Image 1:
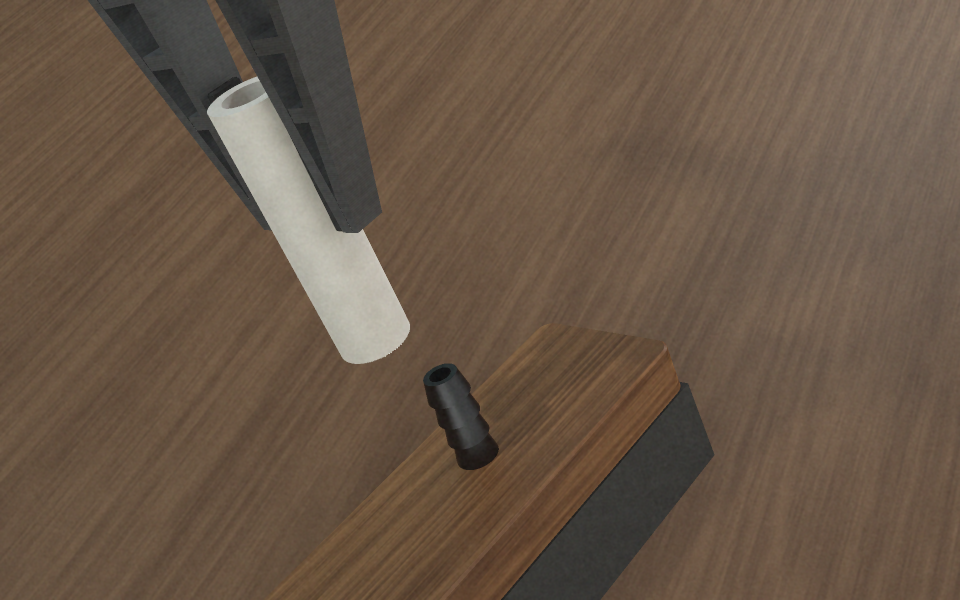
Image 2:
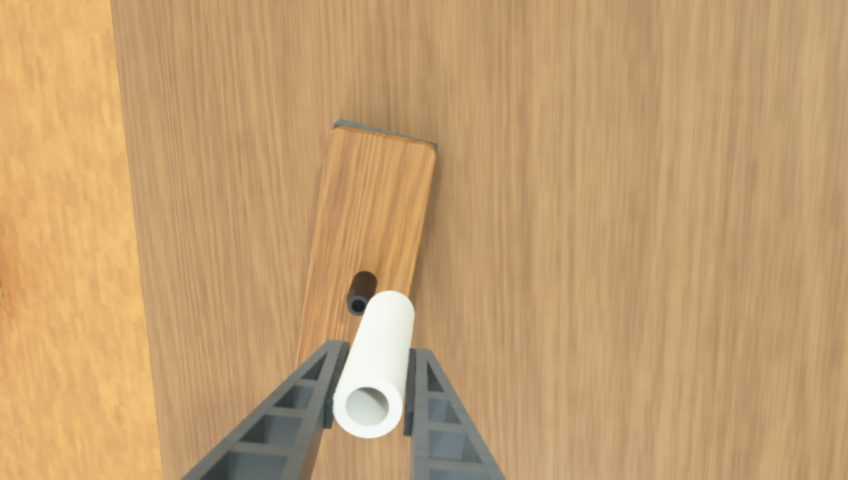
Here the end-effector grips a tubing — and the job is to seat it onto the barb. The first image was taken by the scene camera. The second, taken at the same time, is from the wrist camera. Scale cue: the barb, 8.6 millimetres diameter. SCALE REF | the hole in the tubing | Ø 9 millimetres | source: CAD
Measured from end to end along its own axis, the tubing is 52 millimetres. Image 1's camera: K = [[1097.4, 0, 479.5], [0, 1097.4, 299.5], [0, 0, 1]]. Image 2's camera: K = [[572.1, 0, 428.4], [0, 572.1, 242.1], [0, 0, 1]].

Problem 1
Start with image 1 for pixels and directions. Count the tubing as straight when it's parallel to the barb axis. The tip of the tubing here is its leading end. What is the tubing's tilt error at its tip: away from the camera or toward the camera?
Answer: The tip is off by 3° away from the camera.
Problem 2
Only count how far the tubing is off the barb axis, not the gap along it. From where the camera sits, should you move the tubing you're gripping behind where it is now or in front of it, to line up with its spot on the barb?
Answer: In front
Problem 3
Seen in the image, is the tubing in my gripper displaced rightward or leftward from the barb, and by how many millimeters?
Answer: Leftward, 7.9 mm
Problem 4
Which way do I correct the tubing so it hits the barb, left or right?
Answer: right
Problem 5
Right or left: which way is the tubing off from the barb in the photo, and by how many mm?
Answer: Left, 7.9 mm
